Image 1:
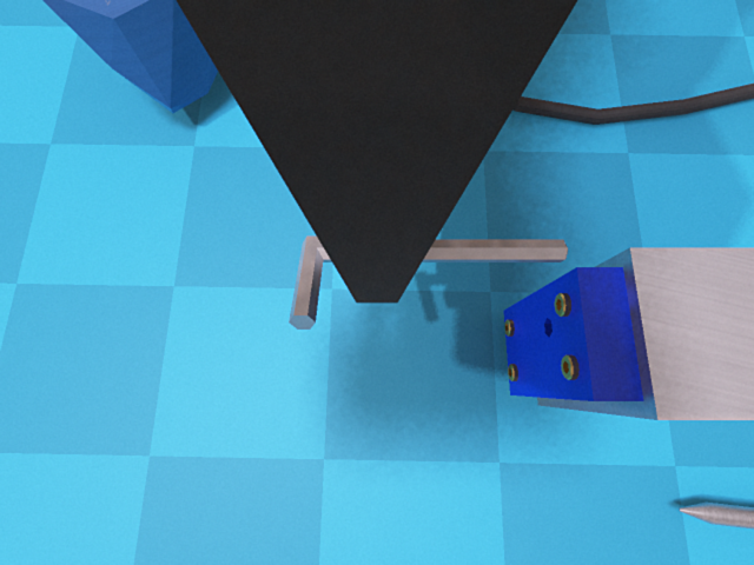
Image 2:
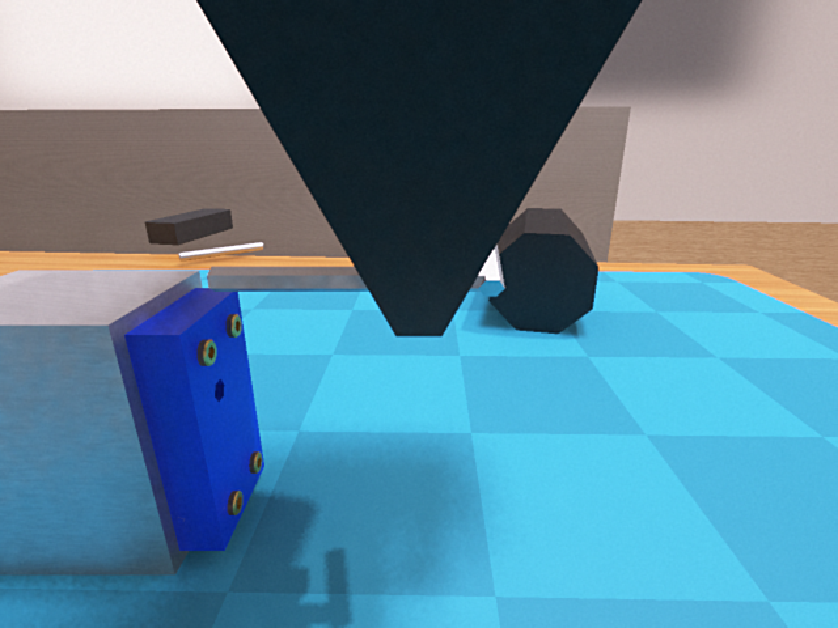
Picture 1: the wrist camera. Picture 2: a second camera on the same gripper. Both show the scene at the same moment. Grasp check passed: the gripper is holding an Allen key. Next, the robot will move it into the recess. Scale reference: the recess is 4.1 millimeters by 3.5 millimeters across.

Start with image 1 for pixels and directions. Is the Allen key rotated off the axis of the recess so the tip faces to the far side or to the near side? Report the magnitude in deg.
0.0°
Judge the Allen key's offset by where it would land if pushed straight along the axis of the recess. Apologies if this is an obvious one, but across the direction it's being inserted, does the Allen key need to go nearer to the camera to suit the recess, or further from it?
further
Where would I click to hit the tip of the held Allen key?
[563, 251]
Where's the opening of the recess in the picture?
[548, 327]
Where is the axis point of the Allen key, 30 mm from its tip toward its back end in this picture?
[364, 251]
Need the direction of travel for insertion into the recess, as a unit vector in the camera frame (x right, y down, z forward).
[1.00, 0.00, 0.00]
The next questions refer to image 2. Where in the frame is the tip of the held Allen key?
[211, 279]
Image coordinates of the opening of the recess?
[219, 390]
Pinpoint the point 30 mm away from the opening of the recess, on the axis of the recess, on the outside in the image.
[394, 390]
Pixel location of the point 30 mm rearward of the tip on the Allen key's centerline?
[432, 279]
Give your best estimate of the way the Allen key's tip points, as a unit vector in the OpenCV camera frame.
[-1.00, 0.00, 0.00]
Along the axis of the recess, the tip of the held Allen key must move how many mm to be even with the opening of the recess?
6.0 mm
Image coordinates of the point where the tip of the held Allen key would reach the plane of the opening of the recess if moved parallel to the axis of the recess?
[167, 279]
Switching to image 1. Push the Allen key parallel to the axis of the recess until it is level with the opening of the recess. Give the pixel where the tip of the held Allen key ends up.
[603, 251]
